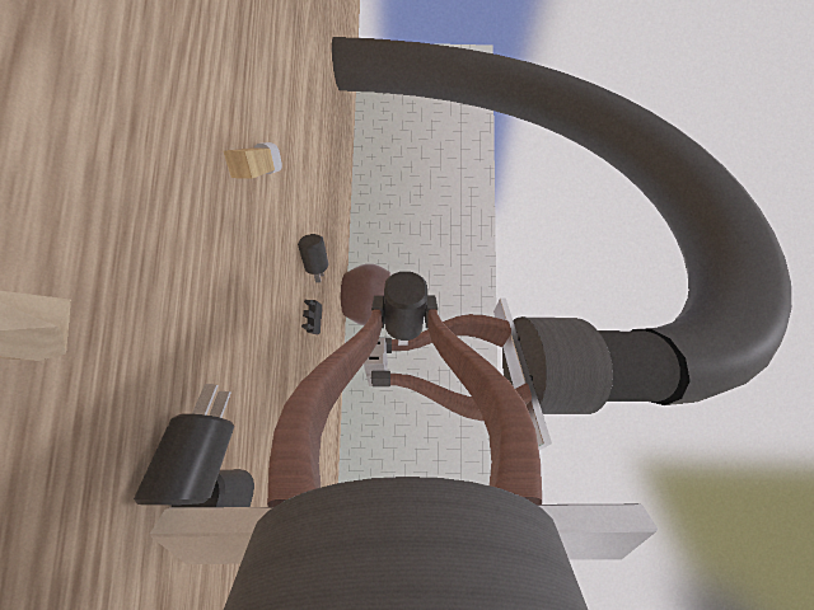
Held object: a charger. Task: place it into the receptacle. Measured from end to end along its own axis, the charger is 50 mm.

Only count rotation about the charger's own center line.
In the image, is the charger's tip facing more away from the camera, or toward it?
Away
